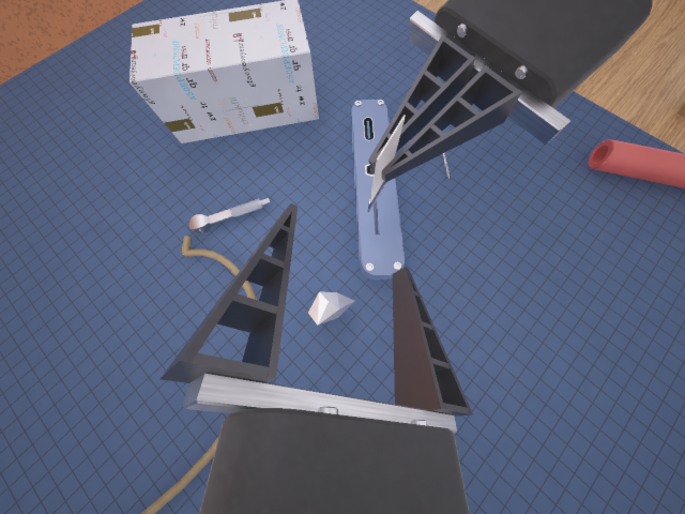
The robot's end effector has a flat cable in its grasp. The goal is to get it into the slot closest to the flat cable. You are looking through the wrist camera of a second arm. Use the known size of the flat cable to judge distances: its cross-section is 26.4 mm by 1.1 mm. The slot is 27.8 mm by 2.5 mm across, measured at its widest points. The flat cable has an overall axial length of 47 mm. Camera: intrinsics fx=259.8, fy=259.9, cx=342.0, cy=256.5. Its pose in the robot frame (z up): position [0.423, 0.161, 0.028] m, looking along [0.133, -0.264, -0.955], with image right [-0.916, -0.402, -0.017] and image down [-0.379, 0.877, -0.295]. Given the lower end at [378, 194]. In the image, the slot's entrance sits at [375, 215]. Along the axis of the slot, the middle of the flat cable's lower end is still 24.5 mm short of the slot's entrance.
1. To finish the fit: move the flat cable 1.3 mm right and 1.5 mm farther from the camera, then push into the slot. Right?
Not yet. That move goes the wrong way. Roll the flat cable 32 deg counterclockwise, as seen from its tail end. Shift the flat cable 1.3 mm right and 1.5 mm closer to the camera. Then push it straight in.
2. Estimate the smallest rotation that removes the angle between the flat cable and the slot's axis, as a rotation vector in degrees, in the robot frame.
[0, 0, 0]
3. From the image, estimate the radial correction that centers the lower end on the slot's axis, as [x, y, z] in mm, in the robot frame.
[-1.6, 1.3, 0.0]
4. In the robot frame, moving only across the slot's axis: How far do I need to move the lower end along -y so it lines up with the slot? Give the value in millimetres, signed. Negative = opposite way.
-1.3
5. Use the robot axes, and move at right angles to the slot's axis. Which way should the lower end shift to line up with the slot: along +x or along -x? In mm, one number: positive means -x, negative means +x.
+1.6
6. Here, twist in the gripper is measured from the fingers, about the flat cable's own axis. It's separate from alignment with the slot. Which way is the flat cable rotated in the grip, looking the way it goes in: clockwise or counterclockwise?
counterclockwise
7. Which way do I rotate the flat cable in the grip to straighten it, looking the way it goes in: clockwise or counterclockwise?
clockwise
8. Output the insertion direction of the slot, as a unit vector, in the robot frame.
[0.00, 0.00, -1.00]
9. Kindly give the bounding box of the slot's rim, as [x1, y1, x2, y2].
[372, 197, 379, 234]
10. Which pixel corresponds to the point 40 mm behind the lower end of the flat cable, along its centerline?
[388, 148]
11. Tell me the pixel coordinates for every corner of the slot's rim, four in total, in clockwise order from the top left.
[372, 197], [376, 197], [379, 234], [375, 234]
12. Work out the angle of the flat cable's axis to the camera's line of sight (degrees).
31 deg
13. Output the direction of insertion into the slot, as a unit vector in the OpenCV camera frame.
[0.02, 0.29, 0.96]
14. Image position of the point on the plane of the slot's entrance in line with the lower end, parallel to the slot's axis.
[374, 213]
